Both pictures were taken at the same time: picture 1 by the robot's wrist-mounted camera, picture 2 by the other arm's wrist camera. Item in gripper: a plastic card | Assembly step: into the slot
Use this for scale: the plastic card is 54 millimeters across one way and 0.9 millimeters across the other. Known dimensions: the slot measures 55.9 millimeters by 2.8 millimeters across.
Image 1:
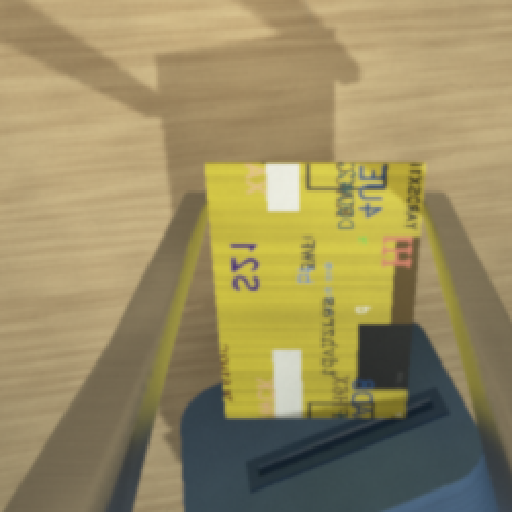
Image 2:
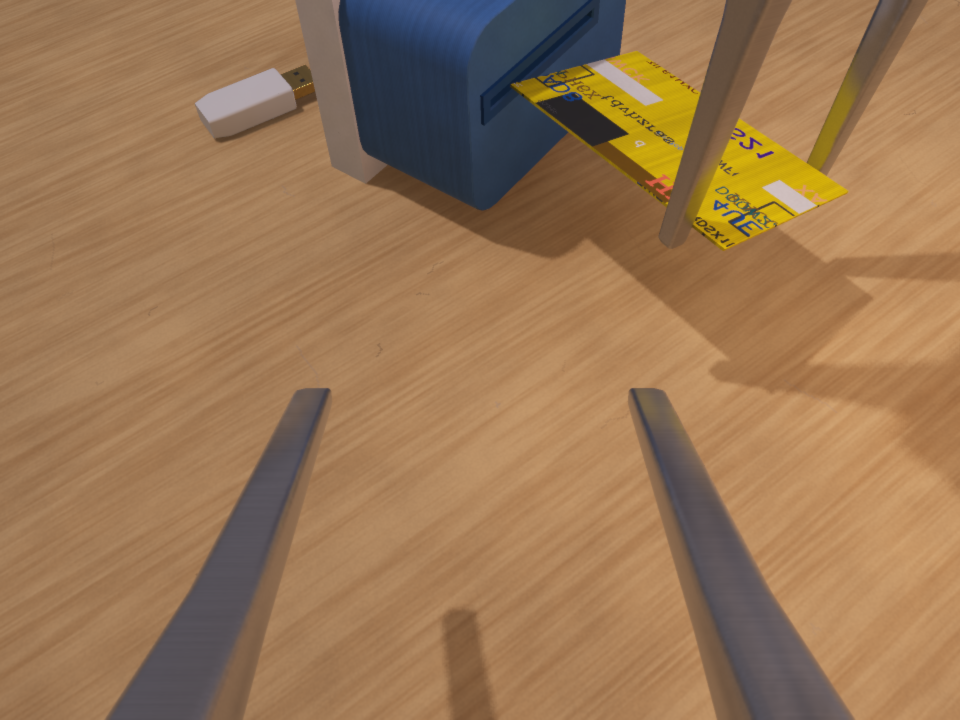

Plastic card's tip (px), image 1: [315, 417]
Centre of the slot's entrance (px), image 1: [346, 437]
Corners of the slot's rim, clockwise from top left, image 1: [258, 467], [429, 399], [433, 406], [260, 475]
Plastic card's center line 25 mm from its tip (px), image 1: [315, 354]
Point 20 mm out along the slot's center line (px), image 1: [328, 393]
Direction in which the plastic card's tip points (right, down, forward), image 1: [0.00, 0.89, 0.45]
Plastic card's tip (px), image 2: [576, 67]
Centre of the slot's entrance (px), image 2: [544, 57]
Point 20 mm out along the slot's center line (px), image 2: [600, 79]
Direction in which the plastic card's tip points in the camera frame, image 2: [-0.60, -0.63, 0.49]
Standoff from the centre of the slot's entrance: 8 mm
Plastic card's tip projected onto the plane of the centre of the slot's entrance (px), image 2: [555, 59]
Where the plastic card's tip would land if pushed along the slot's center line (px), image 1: [322, 432]
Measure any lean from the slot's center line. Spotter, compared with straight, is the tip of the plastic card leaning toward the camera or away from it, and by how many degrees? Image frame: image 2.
Away from the camera, 13°
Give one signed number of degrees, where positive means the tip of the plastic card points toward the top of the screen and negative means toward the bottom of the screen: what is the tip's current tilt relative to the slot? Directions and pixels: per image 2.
10
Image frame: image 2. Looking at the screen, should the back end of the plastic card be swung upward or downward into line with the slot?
upward
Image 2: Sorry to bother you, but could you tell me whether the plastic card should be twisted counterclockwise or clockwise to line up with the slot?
Counterclockwise
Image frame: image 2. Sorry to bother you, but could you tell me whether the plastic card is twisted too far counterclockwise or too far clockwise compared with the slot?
Clockwise
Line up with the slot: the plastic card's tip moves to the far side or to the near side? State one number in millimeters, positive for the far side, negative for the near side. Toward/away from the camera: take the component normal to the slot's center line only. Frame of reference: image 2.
-8
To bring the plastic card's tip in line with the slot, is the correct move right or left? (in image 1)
Right
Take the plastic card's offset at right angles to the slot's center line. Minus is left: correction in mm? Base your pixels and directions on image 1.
6 mm
